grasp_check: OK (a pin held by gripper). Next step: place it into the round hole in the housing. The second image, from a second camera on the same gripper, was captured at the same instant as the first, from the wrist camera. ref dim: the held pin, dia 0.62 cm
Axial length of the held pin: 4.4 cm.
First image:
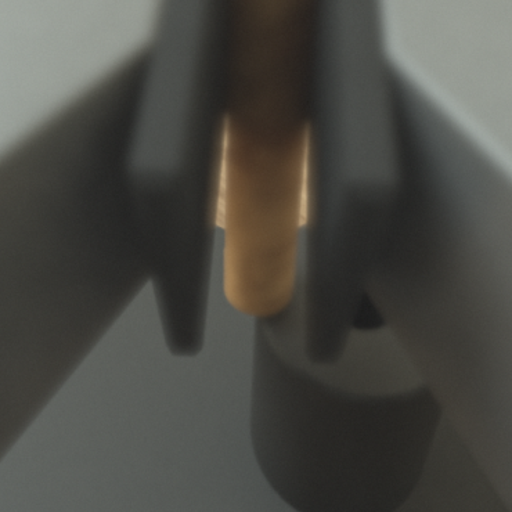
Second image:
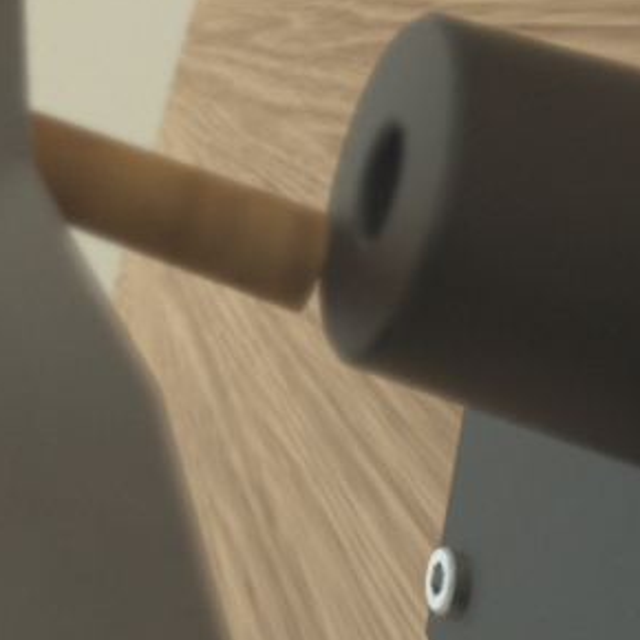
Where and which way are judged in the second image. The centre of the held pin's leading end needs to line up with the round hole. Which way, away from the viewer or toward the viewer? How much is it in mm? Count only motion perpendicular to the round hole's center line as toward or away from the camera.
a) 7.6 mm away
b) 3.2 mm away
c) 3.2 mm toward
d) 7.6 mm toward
d
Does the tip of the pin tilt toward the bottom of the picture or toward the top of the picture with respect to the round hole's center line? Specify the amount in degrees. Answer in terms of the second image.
1.7 degrees down
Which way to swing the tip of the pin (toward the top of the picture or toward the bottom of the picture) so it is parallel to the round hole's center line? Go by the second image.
Up
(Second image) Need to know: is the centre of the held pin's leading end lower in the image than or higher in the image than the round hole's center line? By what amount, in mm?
5.4 mm lower
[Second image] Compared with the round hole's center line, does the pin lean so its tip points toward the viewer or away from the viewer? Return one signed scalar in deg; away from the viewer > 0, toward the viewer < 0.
-1.3
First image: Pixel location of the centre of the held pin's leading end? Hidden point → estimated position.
(258, 285)
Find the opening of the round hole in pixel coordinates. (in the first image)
(361, 294)
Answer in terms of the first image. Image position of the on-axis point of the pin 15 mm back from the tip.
(265, 160)
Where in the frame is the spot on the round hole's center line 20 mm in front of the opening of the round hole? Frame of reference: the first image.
(391, 128)
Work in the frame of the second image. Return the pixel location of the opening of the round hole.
(378, 181)
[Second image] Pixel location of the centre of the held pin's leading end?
(309, 261)
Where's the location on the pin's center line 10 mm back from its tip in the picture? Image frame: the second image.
(143, 201)
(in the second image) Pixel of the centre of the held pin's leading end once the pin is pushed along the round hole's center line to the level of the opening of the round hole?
(318, 264)
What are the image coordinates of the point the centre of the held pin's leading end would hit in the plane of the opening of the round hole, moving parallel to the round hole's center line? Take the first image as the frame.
(258, 289)
